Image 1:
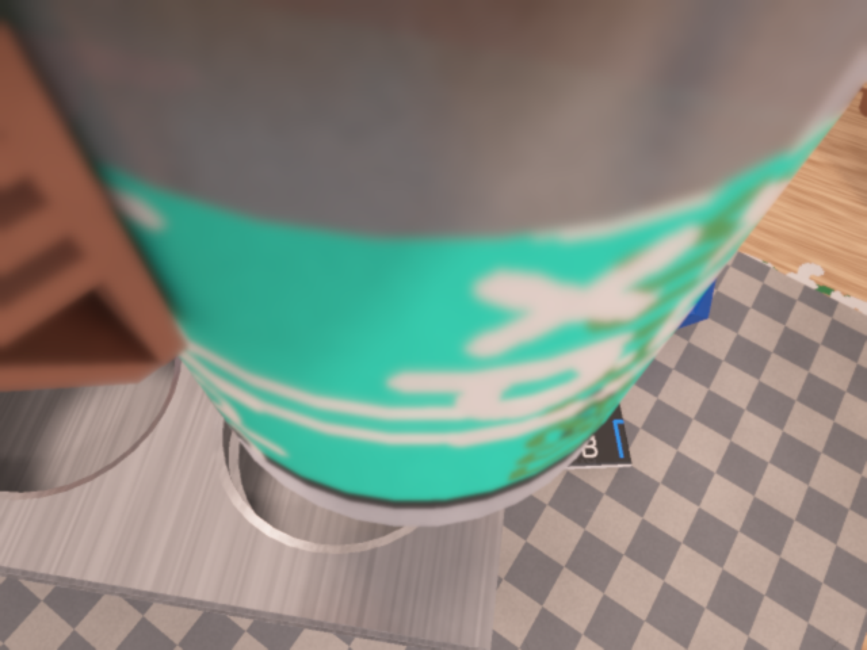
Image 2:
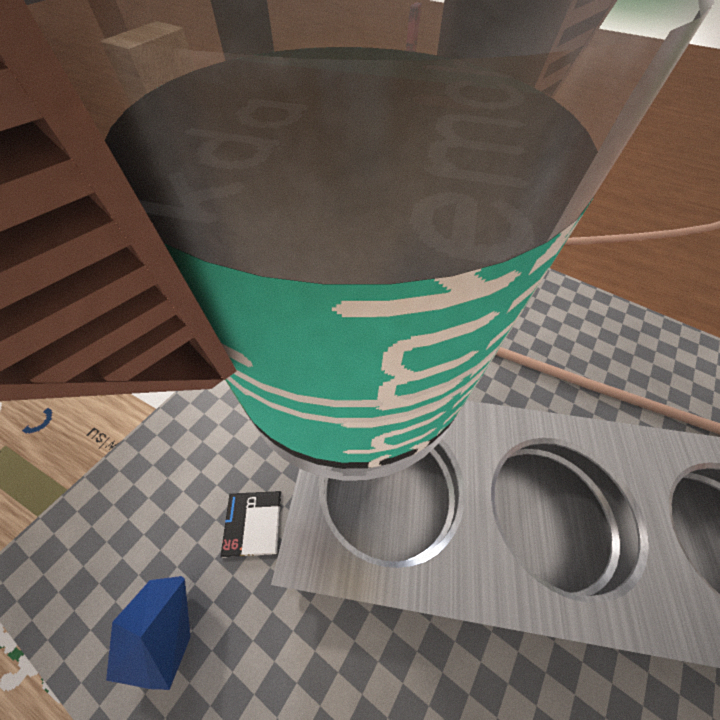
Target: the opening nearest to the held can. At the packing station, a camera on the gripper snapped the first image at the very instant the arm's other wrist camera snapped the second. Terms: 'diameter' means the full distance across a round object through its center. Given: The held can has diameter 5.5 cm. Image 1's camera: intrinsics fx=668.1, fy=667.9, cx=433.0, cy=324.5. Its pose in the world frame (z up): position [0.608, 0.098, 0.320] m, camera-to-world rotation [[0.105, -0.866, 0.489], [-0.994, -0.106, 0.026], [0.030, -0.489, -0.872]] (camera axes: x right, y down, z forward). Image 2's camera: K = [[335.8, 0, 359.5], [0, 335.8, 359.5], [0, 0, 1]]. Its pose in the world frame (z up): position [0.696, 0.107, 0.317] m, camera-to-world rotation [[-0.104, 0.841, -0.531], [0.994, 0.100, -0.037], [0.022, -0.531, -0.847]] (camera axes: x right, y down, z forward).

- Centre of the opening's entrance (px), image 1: [344, 418]
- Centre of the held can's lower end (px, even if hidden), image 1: [416, 324]
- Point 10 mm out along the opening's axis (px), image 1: [340, 402]
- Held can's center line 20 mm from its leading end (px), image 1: [418, 239]
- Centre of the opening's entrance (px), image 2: [391, 482]
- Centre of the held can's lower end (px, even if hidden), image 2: [353, 375]
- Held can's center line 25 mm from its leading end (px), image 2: [353, 312]
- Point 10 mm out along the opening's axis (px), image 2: [394, 476]
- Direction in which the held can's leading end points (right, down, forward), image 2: [-0.02, 0.55, 0.83]
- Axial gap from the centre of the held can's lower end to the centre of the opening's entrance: 68 mm
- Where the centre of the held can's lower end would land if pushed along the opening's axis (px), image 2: [352, 452]
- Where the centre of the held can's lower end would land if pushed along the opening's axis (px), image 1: [413, 471]
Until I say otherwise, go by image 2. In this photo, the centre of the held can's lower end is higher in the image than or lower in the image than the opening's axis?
Higher
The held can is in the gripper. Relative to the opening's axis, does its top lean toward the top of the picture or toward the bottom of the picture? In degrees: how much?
1.4 degrees up
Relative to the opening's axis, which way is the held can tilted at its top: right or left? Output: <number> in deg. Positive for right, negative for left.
-0.2
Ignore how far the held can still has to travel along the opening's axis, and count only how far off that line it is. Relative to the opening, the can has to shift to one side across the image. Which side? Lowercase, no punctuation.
right
